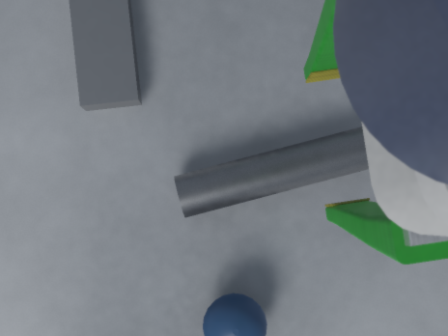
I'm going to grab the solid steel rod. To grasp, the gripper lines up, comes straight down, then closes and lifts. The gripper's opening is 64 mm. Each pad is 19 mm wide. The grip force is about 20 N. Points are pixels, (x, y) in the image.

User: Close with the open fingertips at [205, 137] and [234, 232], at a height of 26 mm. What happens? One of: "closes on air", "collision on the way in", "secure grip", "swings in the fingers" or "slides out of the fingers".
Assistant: slides out of the fingers
